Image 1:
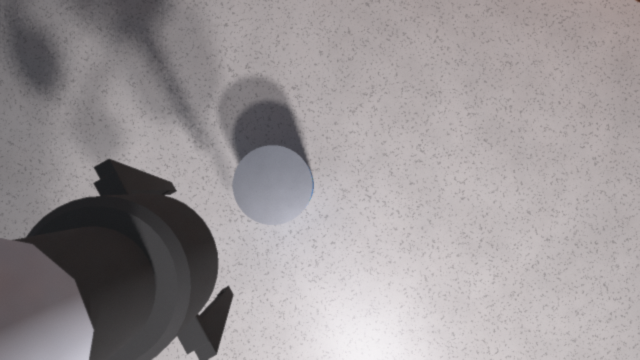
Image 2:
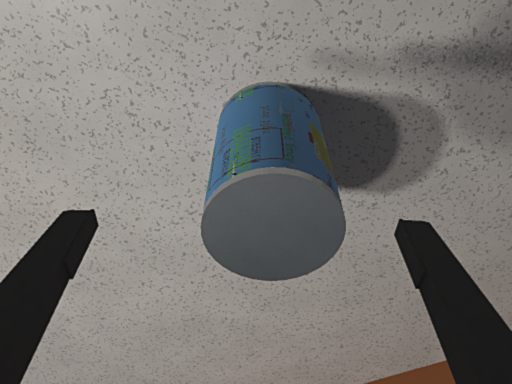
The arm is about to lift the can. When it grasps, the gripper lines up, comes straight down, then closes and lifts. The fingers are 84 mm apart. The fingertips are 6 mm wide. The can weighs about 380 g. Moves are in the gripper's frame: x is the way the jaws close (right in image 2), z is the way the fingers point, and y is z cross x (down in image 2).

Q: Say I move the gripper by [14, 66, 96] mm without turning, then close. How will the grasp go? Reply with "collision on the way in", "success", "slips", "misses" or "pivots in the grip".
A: success

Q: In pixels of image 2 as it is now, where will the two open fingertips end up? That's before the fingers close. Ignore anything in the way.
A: [200, 196] and [346, 200]
